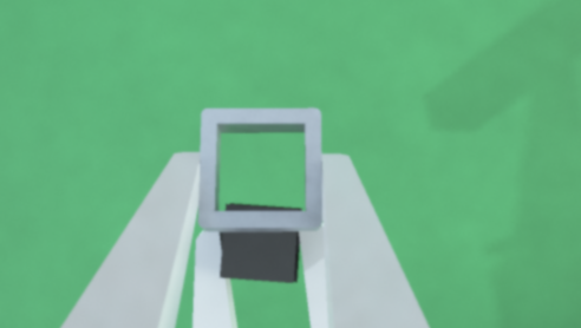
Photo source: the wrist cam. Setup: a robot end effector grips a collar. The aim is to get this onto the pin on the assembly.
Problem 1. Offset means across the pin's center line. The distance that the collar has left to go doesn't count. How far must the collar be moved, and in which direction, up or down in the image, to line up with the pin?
17 mm down
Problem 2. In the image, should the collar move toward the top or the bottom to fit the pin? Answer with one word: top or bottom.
bottom
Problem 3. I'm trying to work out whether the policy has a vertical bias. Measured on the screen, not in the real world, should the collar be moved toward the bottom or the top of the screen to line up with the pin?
Bottom
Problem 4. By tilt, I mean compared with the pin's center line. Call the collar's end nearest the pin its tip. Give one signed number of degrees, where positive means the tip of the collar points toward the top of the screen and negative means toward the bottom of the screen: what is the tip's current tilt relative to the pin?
-6
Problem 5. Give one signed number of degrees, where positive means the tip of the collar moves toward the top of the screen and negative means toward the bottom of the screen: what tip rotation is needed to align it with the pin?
6
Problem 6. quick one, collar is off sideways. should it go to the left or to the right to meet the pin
to the left
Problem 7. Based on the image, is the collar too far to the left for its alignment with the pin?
No
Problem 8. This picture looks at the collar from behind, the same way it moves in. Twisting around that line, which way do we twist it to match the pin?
Clockwise.
